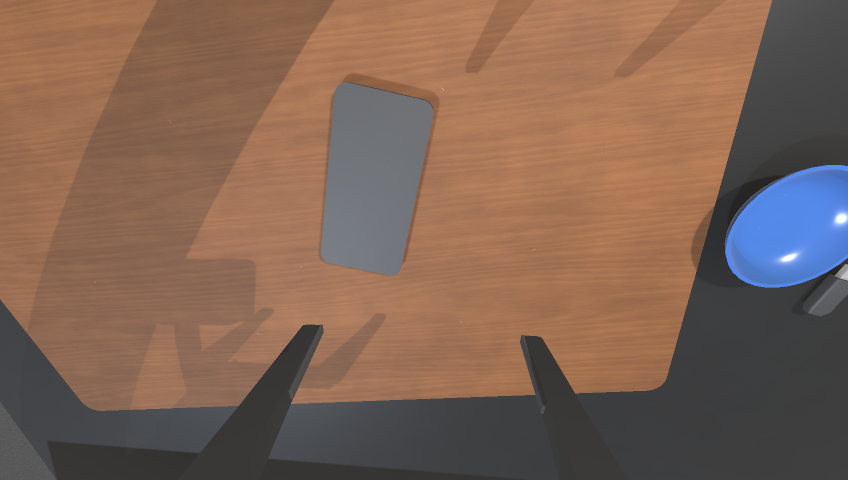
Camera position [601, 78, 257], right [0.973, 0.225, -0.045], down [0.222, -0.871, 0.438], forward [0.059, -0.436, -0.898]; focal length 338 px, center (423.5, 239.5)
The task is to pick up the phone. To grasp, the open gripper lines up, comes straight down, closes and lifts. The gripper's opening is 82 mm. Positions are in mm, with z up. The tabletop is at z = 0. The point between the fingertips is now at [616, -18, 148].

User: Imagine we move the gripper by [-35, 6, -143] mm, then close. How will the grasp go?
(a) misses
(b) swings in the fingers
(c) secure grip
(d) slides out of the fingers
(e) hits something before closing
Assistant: e

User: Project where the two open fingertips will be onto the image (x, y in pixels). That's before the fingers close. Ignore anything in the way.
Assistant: [337, 190] and [441, 194]
